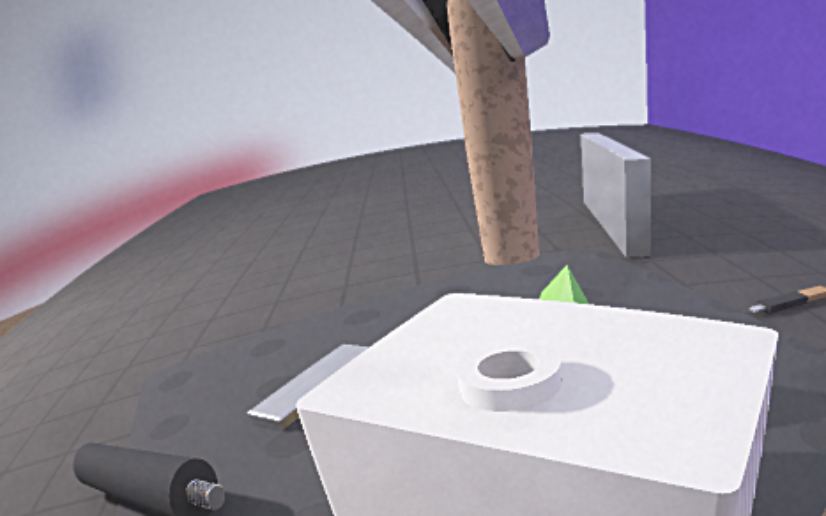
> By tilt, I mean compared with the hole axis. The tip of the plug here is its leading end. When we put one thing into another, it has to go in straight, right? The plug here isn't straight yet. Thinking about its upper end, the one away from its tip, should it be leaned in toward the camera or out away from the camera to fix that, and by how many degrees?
In toward the camera, 2 degrees.

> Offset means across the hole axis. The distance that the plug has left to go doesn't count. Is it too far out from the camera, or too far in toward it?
Too far out from the camera, 1.5 mm.

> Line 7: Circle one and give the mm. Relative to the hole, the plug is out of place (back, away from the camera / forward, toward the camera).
Back, away from the camera, 1.5 mm

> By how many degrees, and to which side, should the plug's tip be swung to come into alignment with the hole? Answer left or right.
2 degrees, left

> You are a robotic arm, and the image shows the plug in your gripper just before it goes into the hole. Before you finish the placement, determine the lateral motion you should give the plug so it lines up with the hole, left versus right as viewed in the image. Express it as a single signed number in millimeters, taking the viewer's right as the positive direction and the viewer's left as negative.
-2.6 mm

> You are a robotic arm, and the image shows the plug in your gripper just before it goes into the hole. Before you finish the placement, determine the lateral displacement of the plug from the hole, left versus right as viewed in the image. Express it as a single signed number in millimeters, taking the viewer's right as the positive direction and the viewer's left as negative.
+2.6 mm
